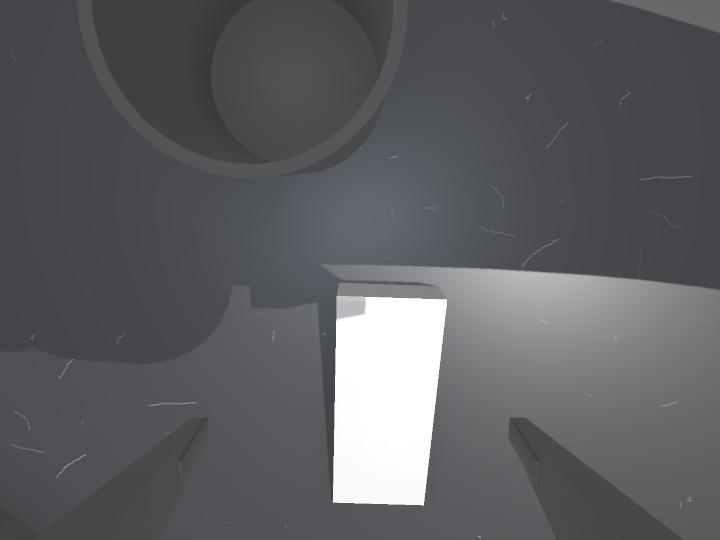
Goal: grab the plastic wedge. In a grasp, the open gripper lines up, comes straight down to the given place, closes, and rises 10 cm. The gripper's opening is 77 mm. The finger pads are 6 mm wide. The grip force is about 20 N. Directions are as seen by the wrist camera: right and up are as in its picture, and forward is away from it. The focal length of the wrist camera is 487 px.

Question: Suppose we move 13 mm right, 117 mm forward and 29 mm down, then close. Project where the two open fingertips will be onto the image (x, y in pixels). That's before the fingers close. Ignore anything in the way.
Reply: [308, 410] and [463, 410]

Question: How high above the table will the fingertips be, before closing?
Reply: 5 mm

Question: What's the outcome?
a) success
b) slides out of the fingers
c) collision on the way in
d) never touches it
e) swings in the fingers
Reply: a

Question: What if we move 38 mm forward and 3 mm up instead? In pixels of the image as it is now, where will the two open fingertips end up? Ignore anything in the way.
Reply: [243, 382] and [474, 382]

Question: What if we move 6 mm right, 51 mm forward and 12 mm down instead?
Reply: [269, 414] and [482, 414]

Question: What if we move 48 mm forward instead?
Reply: [251, 382] and [467, 382]

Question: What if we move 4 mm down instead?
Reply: [208, 444] and [508, 445]

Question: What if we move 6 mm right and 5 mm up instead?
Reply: [230, 406] and [530, 406]

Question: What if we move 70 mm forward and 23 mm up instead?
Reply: [263, 312] and [455, 312]

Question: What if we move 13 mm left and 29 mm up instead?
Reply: [159, 313] and [458, 314]

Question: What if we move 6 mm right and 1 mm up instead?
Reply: [230, 422] and [530, 422]
